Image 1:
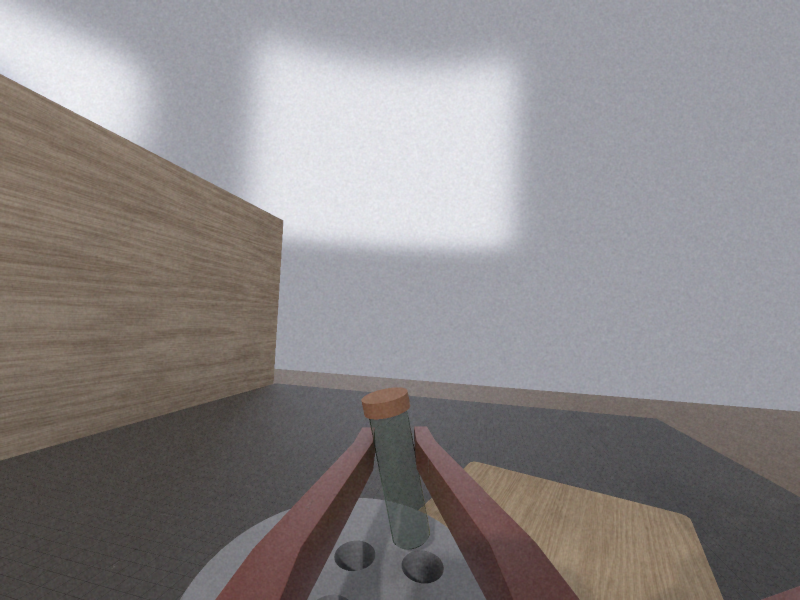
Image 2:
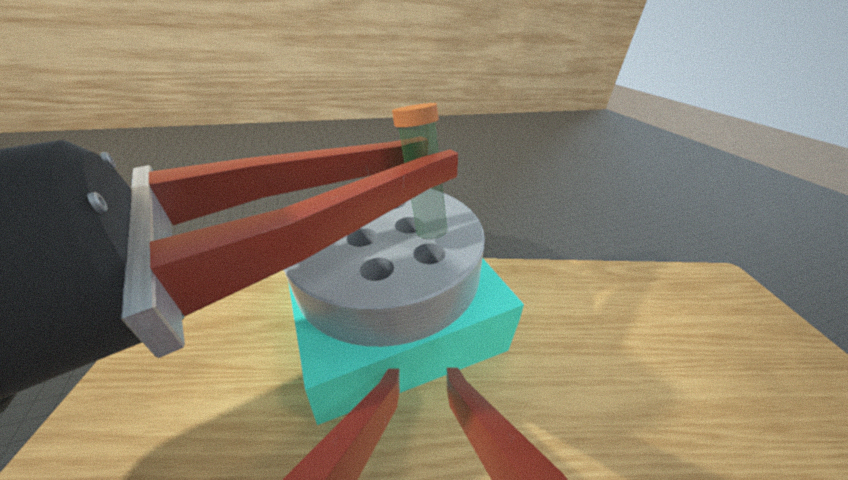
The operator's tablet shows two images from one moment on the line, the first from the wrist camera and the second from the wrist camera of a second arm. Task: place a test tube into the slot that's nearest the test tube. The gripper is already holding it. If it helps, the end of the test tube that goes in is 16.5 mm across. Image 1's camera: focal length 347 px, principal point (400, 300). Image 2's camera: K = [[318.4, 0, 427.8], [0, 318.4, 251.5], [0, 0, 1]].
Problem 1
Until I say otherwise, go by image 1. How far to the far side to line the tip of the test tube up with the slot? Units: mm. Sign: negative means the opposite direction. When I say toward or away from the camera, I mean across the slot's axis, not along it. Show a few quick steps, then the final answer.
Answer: Image 1: leading end at (411, 536), slot at (422, 565)
Image 2: leading end at (432, 232), slot at (429, 253)
Let g be the gap along the axis, d the offset away from image 1's camera, and s the offset to the right in image 1
s ≈ -4.9 mm
In image 1 it looks 9.7 mm out along the axis: 0.79 g + 0.62 d + 0.01 s = 9.7
In image 2 it looks 1.7 mm across the axis (right is positive): 0.86 d + 0.5 s = 1.7
Solving: g = 8.6 mm, d = 4.8 mm
Answer: -4.8
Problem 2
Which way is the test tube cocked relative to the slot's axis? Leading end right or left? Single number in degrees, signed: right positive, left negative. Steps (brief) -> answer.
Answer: Leading end at (411, 536)
50 mm back along its center line: (389, 422)
If it were straight, that would be at (414, 419)
The difference has a component of 24.9 px left
At about 2.36 px/mm, that's 24.9 / 2.36 = 10.6 mm
Its back end leans asin(10.6 / 50) = 12° that way, so its leading end points right
Answer: 12
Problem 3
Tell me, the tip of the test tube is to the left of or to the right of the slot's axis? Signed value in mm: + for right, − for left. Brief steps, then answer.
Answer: Leading end at (411, 536), slot at (422, 565)
Gap along the axis ≈ 8.6 mm
Pushed straight in, it lands at (411, 556)
Its miss has a component of 11.8 px left
Scale that way ≈ 2.39 px/mm
Offset = 11.8 / 2.39 = 4.9 mm
Answer: -4.9
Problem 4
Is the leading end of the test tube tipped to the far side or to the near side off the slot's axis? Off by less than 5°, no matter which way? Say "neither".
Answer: neither
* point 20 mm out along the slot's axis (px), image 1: (423, 517)
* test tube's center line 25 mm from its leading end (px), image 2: (425, 187)
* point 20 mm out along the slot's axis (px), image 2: (429, 222)
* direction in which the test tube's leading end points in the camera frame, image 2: [0.13, 0.86, 0.49]
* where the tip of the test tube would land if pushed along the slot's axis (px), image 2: (432, 245)
